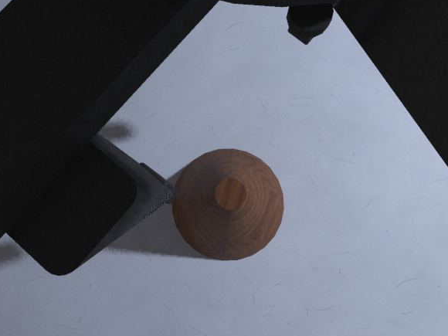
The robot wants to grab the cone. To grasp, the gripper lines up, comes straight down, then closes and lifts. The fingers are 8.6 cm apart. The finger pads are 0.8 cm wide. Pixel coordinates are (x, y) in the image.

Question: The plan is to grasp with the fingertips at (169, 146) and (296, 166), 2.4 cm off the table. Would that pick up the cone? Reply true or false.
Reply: false
